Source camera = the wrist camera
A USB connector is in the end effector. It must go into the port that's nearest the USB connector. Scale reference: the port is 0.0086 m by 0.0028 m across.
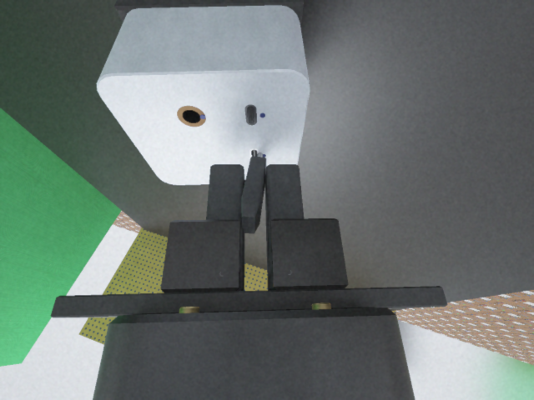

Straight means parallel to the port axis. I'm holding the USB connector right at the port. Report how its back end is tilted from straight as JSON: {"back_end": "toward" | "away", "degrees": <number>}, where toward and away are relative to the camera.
{"back_end": "toward", "degrees": 18}
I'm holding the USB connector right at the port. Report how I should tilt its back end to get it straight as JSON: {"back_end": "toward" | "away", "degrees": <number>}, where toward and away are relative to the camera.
{"back_end": "away", "degrees": 18}
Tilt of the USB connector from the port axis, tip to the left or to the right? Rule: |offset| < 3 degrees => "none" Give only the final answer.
Right
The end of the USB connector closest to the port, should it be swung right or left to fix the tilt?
It should be swung left.
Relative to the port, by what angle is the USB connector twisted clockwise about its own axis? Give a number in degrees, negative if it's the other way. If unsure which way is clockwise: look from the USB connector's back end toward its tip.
3
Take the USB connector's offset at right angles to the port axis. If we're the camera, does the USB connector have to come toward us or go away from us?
toward us
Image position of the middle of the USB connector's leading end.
(260, 159)
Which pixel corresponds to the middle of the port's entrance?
(254, 155)
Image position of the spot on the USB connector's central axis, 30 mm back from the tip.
(251, 207)
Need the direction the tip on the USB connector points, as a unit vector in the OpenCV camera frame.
[0.08, -0.70, 0.71]
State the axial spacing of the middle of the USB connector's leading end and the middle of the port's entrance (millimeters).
1.3 mm
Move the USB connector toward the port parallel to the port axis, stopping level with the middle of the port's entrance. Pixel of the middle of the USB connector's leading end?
(260, 157)
